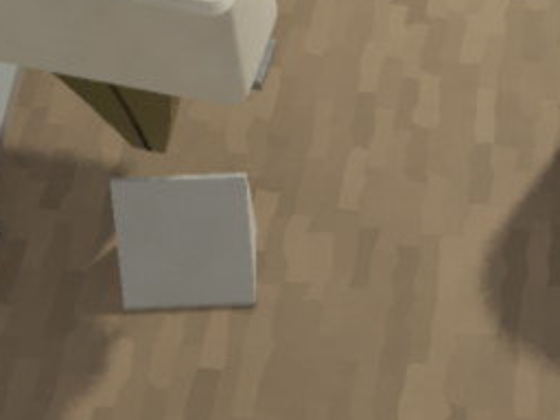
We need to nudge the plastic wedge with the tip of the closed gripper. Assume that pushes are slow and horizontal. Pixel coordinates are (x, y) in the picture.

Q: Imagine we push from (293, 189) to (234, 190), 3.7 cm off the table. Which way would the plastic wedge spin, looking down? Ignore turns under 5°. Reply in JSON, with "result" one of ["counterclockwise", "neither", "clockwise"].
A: {"result": "counterclockwise"}
